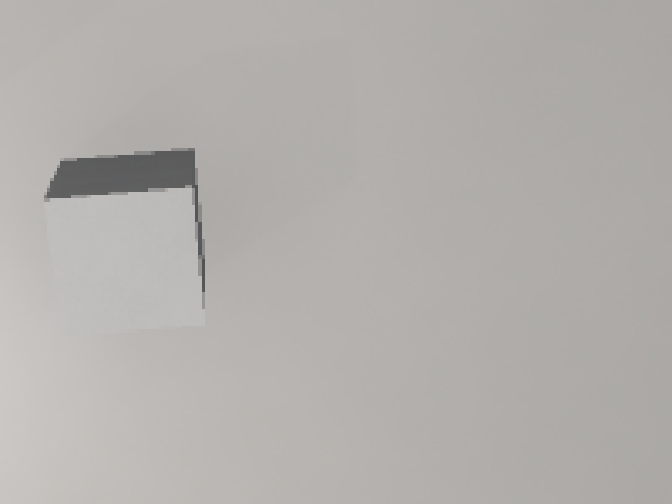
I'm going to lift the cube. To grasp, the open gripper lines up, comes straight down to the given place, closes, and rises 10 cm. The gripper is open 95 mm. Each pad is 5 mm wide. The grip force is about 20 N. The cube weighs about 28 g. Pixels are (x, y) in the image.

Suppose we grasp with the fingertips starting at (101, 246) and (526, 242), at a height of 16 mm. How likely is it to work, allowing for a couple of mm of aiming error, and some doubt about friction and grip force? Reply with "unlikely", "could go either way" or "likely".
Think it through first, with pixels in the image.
Way in: a finger hits the cube at (89, 260).
Answer: unlikely
